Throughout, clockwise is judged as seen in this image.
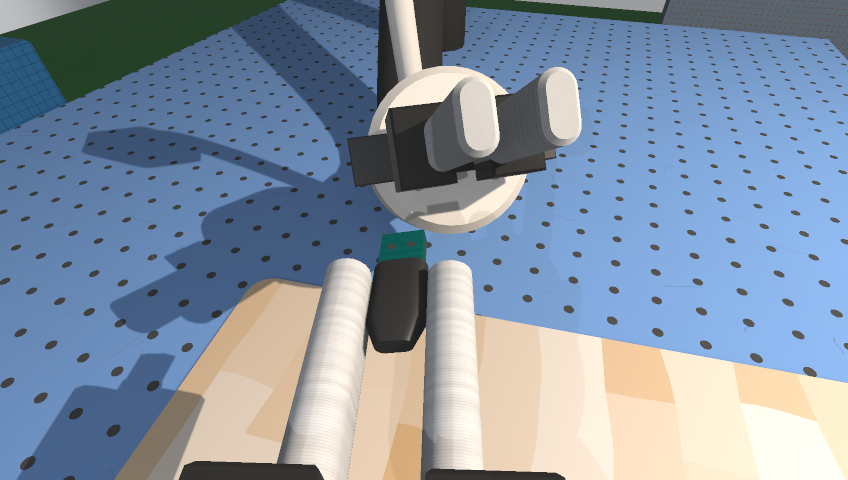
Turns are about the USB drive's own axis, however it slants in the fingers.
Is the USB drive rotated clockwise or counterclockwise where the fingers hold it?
counterclockwise

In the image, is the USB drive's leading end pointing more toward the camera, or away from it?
away

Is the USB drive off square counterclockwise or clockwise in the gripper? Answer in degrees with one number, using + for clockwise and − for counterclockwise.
-10.2
